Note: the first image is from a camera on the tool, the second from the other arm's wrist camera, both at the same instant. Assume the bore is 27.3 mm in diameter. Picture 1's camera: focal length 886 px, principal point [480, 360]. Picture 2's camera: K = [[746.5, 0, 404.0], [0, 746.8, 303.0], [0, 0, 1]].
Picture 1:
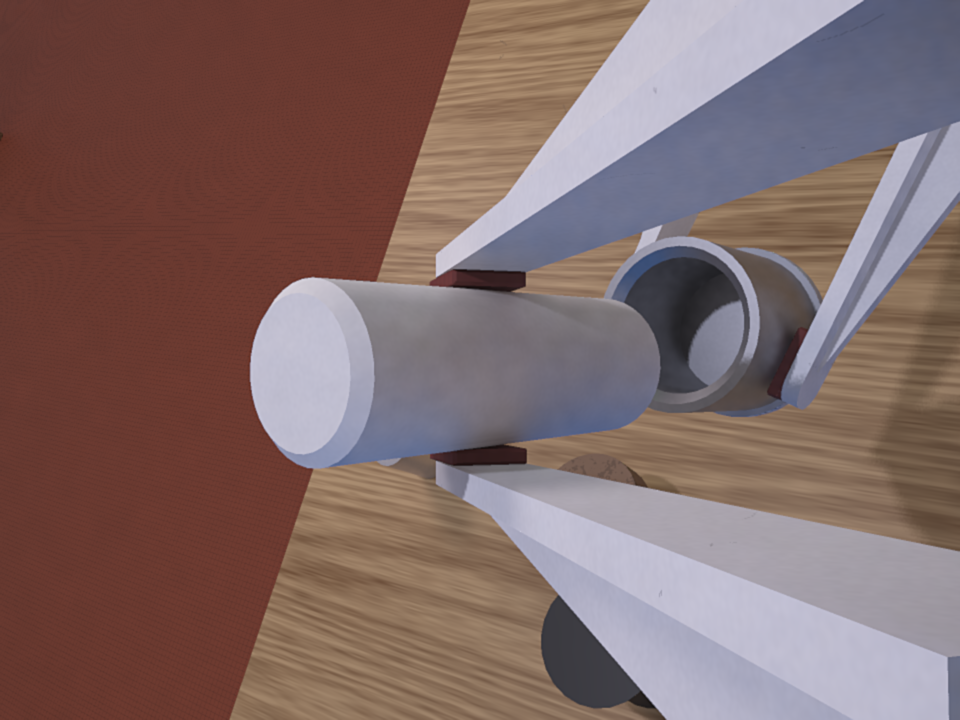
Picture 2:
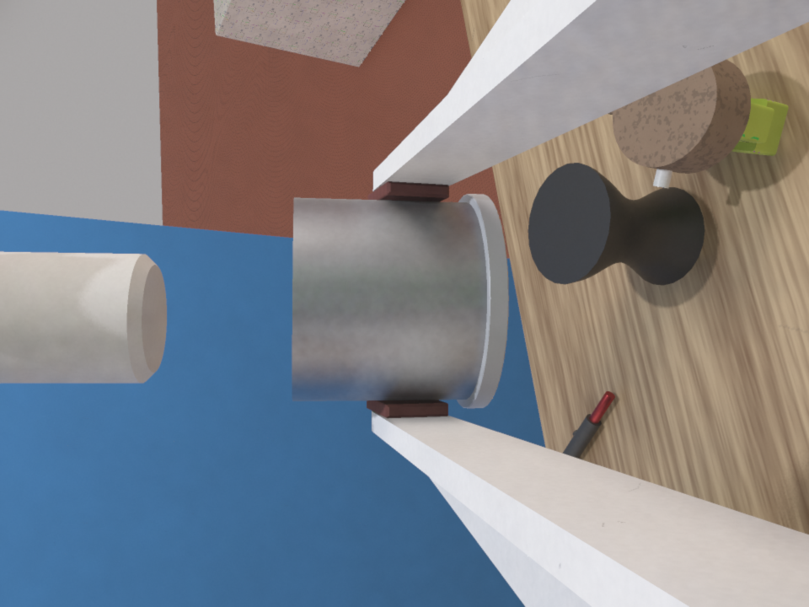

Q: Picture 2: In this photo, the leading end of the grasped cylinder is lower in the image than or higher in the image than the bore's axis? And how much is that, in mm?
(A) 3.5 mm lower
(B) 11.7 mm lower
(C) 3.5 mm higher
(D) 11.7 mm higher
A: A

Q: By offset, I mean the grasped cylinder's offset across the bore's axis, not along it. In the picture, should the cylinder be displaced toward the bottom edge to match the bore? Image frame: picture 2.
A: No

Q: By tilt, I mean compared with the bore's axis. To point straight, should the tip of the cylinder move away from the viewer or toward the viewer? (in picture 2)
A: away

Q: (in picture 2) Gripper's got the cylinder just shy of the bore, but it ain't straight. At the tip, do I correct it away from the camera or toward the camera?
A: Away

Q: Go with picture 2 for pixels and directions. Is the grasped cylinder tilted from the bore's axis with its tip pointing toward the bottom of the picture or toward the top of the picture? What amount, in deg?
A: 0°

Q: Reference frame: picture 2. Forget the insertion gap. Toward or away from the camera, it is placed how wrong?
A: Too far away from the camera
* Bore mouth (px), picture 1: [673, 324]
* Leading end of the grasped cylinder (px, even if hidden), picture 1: [607, 364]
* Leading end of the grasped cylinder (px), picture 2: [155, 318]
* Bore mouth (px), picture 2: [293, 299]
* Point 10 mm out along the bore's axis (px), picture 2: [234, 299]
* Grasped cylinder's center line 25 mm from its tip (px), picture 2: [8, 317]
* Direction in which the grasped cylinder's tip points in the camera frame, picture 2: [1.00, 0.01, 0.10]
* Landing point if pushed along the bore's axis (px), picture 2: [293, 319]
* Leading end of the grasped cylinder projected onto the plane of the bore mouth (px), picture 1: [673, 367]

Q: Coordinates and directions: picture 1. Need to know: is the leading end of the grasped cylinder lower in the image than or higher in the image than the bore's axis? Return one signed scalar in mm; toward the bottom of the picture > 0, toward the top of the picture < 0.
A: 8.3

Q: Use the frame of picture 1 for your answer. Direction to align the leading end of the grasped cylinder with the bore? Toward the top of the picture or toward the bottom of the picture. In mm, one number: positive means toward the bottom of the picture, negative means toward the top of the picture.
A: -8.3

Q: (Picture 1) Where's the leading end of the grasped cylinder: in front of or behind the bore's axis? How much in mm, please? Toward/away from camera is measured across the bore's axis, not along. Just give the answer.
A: In front, 0.7 mm
